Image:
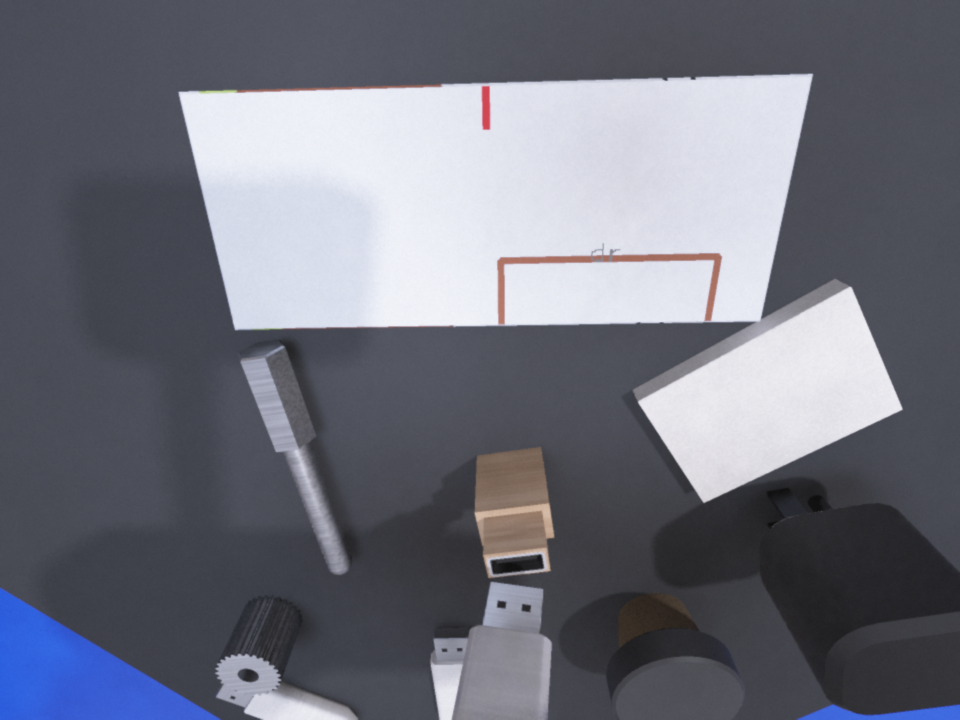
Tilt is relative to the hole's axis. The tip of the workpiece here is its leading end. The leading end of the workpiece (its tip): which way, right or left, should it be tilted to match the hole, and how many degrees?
Left, 8.7°
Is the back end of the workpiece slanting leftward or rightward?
It slants leftward.
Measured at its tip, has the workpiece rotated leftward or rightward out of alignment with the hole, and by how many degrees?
Rightward, 8.7°
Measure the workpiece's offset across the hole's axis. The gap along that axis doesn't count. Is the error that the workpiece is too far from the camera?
Yes
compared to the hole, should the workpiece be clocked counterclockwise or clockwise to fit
counterclockwise
